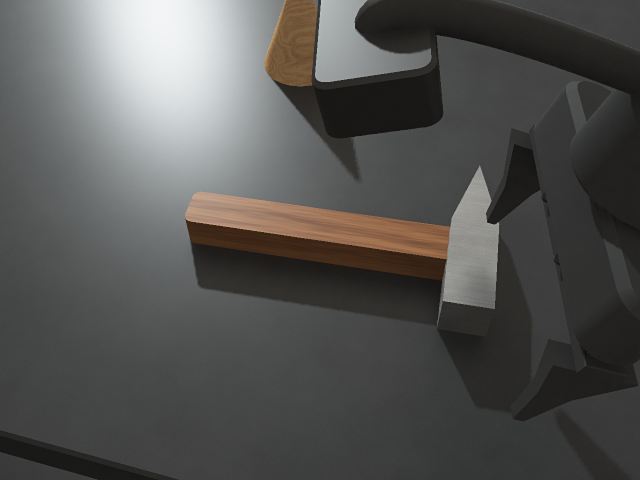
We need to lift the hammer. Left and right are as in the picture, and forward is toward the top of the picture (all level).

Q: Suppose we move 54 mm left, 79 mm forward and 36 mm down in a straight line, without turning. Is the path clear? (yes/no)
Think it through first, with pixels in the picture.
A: Path of the gripper's tip: [501, 307] to [376, 230]
Height above the table: 50 mm to 14 mm
Nothing is in the way.
Answer: yes
